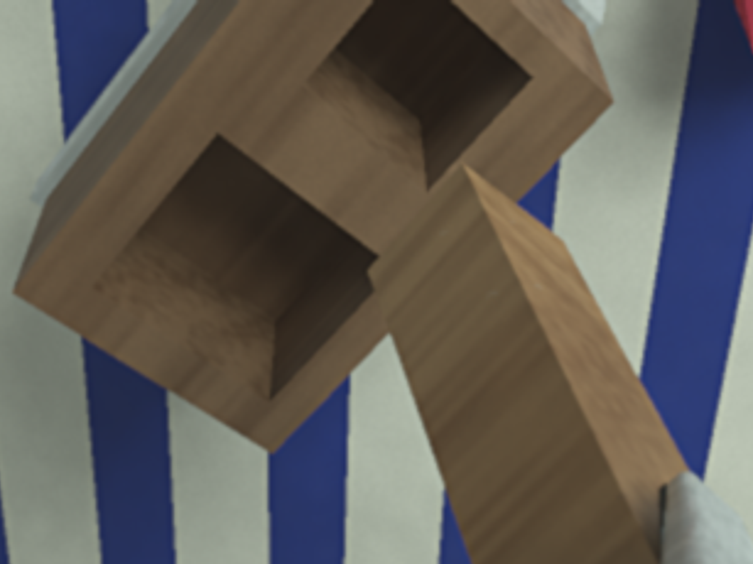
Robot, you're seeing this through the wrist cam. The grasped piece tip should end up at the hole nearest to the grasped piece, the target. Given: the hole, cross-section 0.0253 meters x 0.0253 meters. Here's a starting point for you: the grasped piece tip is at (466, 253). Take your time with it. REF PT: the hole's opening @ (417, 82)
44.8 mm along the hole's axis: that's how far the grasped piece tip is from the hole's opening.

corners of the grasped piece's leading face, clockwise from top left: (461, 166), (557, 239), (470, 331), (372, 267)
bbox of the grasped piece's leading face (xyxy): [372, 166, 557, 331]
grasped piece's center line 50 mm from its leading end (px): (579, 503)
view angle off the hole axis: 21.4°
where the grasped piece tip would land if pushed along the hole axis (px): (447, 114)

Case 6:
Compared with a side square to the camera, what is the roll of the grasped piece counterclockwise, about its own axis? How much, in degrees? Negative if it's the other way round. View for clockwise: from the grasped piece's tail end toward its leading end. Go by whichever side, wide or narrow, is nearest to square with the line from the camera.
26.6

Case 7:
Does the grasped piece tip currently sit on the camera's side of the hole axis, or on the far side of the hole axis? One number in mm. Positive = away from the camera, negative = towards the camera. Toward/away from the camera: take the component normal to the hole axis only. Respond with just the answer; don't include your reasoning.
5.4

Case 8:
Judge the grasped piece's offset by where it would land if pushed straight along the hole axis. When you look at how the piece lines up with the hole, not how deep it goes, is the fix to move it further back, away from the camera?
No

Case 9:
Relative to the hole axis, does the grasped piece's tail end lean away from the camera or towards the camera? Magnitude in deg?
away, 4.9°

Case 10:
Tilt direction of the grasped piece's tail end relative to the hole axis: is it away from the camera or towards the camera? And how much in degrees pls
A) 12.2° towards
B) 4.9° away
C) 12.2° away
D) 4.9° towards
B

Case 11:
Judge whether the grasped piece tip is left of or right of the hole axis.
right

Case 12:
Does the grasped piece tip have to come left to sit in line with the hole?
yes
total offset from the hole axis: 6.6 mm
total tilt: 10.8°
